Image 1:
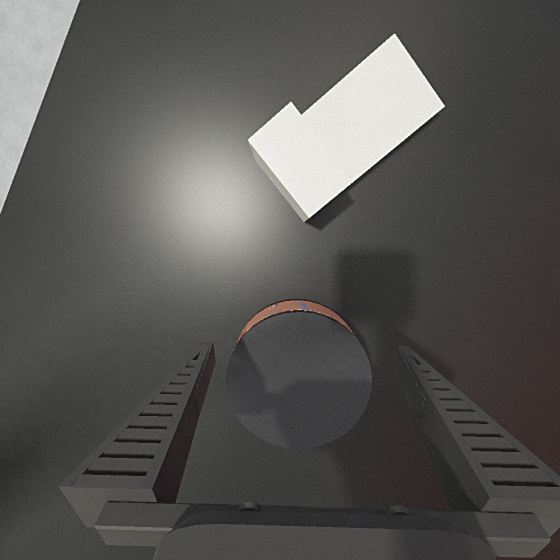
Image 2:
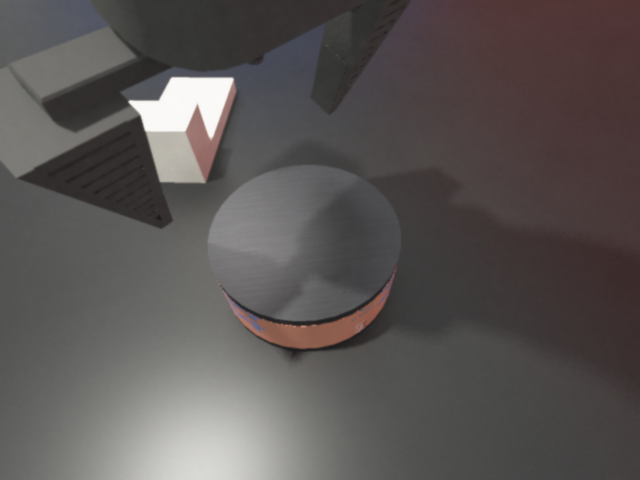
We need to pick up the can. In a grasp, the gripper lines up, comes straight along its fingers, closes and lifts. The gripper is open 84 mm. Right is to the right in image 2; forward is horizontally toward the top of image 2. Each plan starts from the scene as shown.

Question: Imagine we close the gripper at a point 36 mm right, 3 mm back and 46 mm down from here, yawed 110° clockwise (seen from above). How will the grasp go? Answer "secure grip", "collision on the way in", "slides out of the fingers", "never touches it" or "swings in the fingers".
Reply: collision on the way in

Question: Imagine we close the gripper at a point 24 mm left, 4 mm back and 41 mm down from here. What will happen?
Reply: A finger hits the can on the way in.

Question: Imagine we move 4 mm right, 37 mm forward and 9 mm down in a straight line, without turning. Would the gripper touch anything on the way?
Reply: No

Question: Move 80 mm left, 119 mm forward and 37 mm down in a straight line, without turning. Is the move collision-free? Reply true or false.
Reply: false

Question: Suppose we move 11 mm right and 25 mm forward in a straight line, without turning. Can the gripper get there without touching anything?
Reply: Yes.

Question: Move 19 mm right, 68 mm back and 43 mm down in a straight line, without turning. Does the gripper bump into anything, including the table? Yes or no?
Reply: Yes

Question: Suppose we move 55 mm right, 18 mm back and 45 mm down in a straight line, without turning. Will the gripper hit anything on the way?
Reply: Yes.
